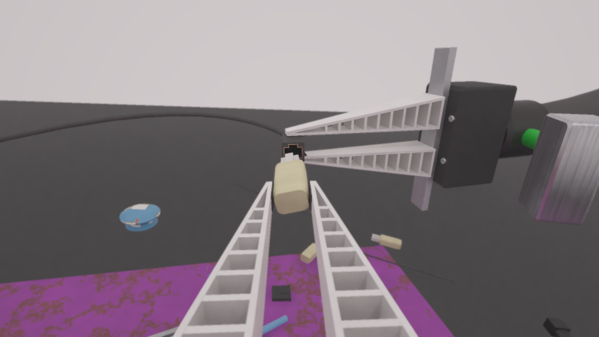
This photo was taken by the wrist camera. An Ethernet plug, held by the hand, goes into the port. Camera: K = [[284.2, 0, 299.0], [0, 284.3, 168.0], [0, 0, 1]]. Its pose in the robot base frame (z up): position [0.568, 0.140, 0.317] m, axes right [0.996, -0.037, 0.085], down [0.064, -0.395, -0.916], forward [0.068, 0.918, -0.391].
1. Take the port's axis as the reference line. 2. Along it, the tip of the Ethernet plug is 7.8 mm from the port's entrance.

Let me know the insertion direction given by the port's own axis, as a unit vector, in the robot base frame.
[0.00, 1.00, -0.02]
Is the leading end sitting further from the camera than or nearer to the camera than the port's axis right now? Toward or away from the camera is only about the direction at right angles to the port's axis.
Further
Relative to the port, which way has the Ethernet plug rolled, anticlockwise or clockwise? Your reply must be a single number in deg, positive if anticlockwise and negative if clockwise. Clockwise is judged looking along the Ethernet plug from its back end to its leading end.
11
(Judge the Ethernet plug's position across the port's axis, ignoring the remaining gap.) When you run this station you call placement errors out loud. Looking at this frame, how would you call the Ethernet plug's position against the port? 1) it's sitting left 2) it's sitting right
1
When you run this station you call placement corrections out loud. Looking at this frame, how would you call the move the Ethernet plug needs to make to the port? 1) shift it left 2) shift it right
2
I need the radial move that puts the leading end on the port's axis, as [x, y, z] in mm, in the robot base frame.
[1.6, 0.1, 3.0]
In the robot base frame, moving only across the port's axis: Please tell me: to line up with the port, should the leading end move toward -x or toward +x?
+x
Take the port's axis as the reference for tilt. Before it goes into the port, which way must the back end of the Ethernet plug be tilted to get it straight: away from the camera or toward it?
The back end must be tilted 4° toward the camera.
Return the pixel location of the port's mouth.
(293, 152)
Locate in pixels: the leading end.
(290, 160)
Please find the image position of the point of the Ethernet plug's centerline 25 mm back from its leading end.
(291, 177)
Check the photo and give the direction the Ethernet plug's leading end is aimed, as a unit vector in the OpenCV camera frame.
[-0.04, -0.43, 0.90]
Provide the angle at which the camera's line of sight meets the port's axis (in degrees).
19°
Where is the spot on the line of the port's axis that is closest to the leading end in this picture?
(293, 156)
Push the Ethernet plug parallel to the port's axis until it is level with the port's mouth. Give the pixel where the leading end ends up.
(290, 156)
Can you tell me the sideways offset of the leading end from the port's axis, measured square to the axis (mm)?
3.4 mm
